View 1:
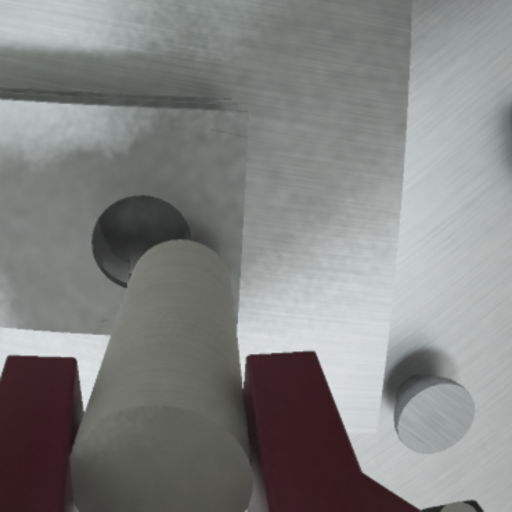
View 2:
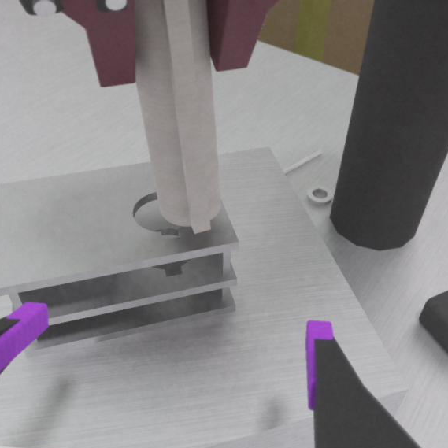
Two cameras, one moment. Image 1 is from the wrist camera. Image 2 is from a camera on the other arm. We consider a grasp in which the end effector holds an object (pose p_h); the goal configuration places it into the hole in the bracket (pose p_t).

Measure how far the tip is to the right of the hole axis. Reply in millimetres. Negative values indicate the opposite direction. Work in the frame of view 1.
8.7

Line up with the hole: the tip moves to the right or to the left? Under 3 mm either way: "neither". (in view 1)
Left

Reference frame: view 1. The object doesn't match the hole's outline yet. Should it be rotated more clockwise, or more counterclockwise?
It should be rotated more clockwise.

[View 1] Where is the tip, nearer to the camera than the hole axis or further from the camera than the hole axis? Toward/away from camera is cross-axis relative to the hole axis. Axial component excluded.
Further

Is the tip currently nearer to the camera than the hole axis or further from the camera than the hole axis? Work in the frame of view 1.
Further

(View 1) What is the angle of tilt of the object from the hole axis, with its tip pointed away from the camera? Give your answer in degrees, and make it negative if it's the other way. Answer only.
0.7

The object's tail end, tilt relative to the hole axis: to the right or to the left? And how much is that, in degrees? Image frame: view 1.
Left, 3.9 degrees

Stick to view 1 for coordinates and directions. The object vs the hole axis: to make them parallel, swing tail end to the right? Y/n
Yes
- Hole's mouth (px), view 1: (141, 244)
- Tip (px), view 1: (180, 287)
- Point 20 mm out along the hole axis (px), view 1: (140, 269)
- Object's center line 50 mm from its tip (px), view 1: (170, 381)
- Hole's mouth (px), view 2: (163, 210)
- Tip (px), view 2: (190, 204)
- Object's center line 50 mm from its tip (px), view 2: (174, 84)
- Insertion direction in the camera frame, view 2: [-0.05, 0.71, 0.71]
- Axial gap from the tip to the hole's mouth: 7.9 mm
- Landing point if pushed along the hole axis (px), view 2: (191, 220)
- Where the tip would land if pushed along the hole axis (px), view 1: (179, 277)

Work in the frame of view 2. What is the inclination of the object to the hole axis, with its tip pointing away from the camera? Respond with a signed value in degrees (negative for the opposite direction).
0.2
